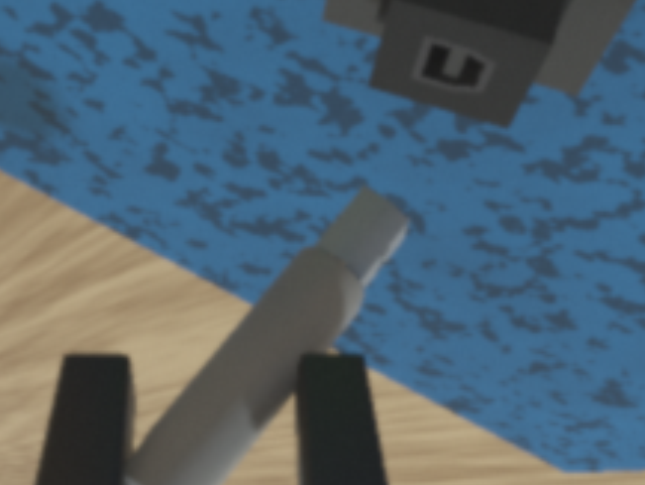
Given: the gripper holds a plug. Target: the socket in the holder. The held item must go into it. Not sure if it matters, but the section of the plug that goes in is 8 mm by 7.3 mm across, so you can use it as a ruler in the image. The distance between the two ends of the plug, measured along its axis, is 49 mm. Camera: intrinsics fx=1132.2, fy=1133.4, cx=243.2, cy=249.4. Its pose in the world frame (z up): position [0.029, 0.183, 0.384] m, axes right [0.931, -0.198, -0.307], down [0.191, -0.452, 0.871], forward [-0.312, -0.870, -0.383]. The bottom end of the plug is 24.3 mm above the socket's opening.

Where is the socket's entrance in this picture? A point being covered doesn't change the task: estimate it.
(453, 67)
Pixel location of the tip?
(384, 213)
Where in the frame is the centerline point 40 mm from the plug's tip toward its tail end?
(195, 446)
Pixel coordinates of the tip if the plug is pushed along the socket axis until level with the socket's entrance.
(429, 64)
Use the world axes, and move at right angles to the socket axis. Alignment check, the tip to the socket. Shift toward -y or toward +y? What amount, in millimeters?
0 mm
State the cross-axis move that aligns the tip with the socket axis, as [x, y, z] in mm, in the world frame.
[3.4, 0.1, 0.0]
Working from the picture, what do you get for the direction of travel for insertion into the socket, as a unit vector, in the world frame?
[0.00, 0.00, -1.00]
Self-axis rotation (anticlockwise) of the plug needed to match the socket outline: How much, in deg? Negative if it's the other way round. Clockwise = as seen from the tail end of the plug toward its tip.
-2
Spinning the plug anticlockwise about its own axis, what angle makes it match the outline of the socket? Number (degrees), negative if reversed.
-2
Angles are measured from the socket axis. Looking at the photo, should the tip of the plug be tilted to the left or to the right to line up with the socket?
To the left.
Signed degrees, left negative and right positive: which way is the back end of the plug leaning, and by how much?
-19°
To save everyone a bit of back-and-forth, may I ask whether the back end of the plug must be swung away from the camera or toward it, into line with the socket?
Away
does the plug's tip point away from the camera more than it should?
yes
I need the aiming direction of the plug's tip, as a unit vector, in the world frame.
[0.31, -0.14, -0.94]
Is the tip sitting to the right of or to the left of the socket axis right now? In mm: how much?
left, 3 mm
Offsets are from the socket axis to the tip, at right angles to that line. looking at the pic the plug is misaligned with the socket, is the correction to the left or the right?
to the right
